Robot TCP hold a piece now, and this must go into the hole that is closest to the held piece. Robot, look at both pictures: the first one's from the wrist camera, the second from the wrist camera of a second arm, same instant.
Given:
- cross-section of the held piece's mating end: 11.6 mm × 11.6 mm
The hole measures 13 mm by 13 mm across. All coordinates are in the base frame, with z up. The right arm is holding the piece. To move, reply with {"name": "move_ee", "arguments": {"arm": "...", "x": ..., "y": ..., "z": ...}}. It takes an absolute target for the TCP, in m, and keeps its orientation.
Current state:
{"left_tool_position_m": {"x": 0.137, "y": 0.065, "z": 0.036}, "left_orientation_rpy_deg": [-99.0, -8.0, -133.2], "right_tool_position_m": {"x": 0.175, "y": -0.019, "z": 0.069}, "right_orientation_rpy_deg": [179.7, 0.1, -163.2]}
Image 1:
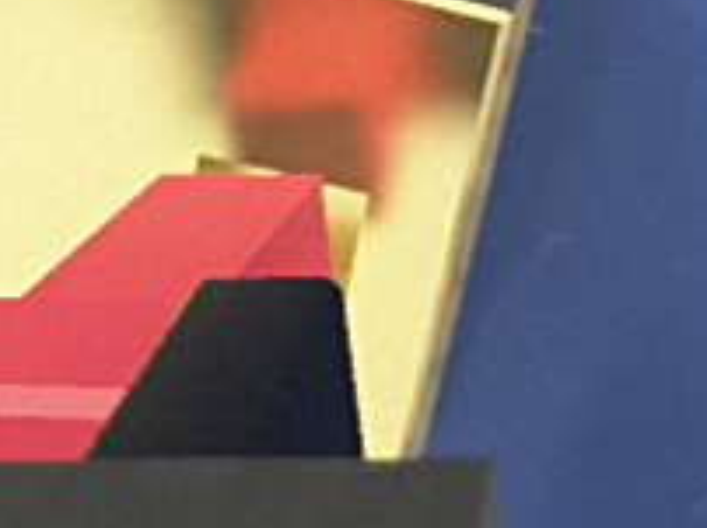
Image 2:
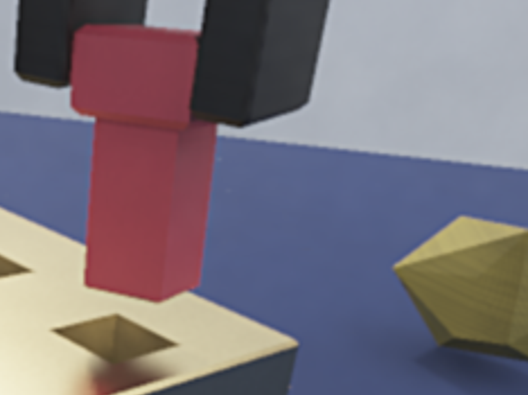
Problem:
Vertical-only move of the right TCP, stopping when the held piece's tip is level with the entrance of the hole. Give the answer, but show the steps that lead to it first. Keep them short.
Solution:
Now at {"x": 0.175, "y": -0.019, "z": 0.069}
Move by {"x": 0.000, "y": 0.000, "z": -0.007}
x: 0.175 + 0.000 = 0.175
y: -0.019 + 0.000 = -0.019
z: 0.069 - 0.007 = 0.062
Final answer: {"name": "move_ee", "arguments": {"arm": "right", "x": 0.175, "y": -0.019, "z": 0.062}}
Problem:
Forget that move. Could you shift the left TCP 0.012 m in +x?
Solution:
{"name": "move_ee", "arguments": {"arm": "left", "x": 0.149, "y": 0.065, "z": 0.036}}
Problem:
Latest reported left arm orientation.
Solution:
[-99.0, -8.0, -133.2]
